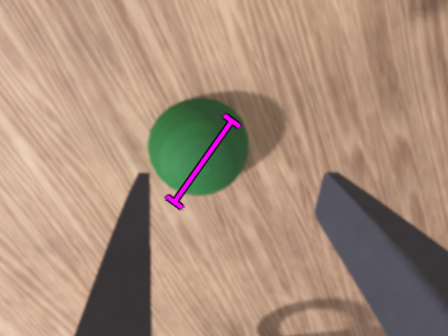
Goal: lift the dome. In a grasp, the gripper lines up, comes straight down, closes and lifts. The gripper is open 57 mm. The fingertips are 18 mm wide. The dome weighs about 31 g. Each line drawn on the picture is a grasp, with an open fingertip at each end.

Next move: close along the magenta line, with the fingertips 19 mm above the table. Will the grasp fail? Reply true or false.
true
